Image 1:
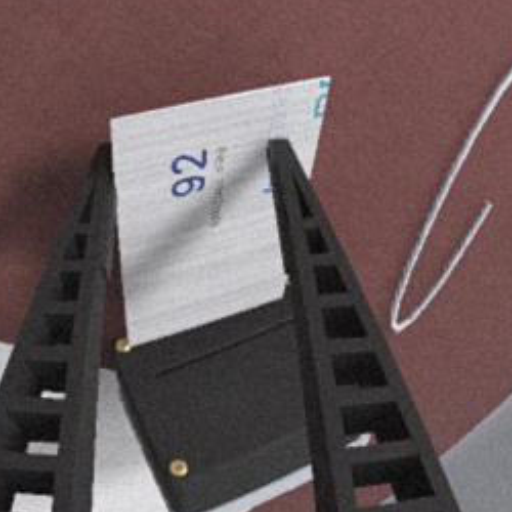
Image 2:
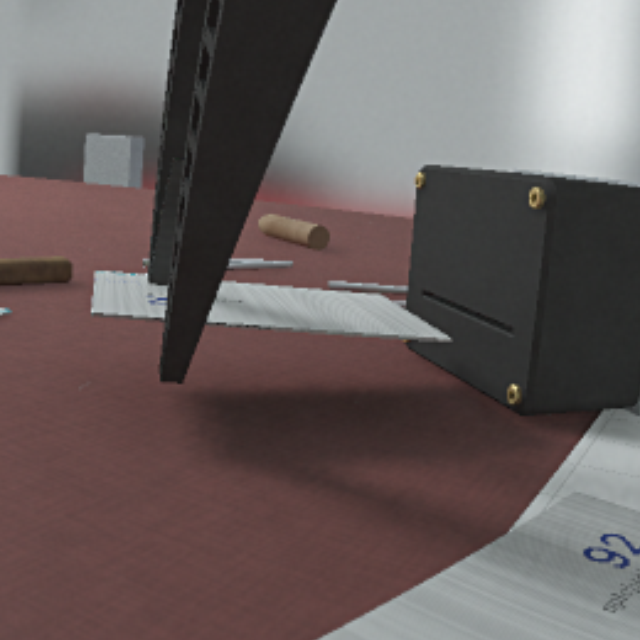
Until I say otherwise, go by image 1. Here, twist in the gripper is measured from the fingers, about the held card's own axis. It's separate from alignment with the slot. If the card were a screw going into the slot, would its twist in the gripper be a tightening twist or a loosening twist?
It would be a loosening twist of 22 degrees.
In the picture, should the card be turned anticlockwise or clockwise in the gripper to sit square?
clockwise
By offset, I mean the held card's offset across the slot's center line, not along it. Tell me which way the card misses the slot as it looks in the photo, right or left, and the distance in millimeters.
Left, 6 millimeters
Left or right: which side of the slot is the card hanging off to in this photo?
left
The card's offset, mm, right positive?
-6 mm
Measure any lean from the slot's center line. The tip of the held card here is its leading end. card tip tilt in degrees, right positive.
-5
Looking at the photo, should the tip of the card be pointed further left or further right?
It should be pointed further right.
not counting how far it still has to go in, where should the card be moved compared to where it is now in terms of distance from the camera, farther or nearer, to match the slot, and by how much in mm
farther, 2 mm
